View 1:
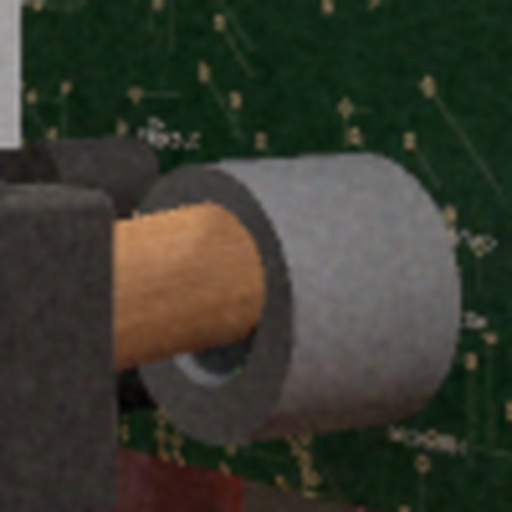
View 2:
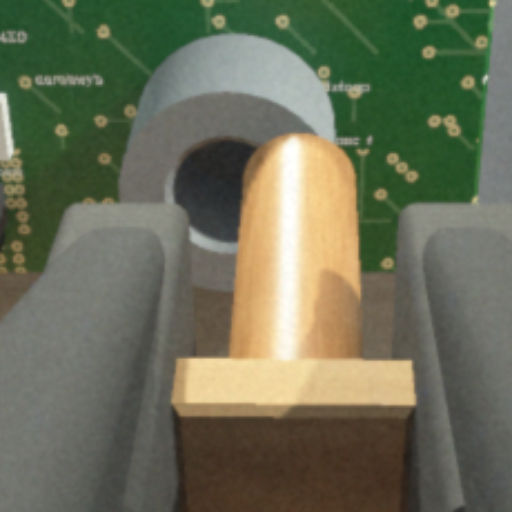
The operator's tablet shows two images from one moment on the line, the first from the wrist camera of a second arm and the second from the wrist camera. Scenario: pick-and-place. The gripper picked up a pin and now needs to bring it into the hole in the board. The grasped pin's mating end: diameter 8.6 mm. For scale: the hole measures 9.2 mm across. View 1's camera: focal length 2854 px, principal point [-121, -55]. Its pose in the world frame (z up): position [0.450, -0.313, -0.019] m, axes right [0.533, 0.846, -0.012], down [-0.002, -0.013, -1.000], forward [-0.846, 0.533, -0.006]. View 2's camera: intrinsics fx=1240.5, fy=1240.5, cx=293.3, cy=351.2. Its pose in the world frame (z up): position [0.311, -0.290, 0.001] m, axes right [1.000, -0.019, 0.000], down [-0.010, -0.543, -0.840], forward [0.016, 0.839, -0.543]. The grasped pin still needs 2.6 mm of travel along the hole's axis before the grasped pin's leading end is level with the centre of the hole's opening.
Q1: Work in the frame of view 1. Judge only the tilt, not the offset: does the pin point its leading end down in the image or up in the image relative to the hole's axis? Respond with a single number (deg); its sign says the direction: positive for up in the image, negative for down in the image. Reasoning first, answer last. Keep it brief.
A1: Leading end at [227, 270]
10 mm back along its center line: [94, 301]
If it were straight, that would be at [94, 282]
The difference has a component of 18.6 px down in the image
At about 16.89 px/mm, that's 18.6 / 16.89 = 1.1 mm
Its tail end leans asin(1.1 / 10) = 6° that way, so its leading end points up in the image
So: +6
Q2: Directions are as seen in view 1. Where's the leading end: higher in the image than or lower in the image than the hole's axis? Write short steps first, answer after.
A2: Leading end at [227, 270], hole at [205, 303]
Gap along the axis ≈ 2.6 mm
Pushed straight in, it lands at [261, 267]
Its miss has a component of 30.7 px up in the image
Scale that way ≈ 16.06 px/mm
Offset = 30.7 / 16.06 = 1.9 mm
So: higher
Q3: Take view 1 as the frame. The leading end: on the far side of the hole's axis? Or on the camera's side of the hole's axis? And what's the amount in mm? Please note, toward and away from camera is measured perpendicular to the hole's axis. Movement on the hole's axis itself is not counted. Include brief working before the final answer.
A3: View 1: leading end at [227, 270], hole at [205, 303]
View 2: leading end at [299, 177], hole at [229, 196]
Let g be the gap along the axis, d the offset away from view 1's camera, and s the offset downward in view 1
s ≈ -1.9 mm
In view 1 it looks -1.6 mm out along the axis: 0.8 g + 0.6 d = -1.6
In view 2 it looks 5.3 mm across the axis (right is positive): -0.96 d + 0.27 s = 5.3
Solving: g = 2.5 mm, d = -6.1 mm
So: 6.1 mm to the camera's side
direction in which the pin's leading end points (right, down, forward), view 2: [0.01, -0.64, 0.77]
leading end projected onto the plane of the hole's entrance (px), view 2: [299, 163]
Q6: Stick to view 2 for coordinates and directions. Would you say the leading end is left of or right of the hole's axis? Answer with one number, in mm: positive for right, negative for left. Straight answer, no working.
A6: +5.5
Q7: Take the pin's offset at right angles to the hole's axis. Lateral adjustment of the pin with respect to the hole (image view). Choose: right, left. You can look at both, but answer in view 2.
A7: Left
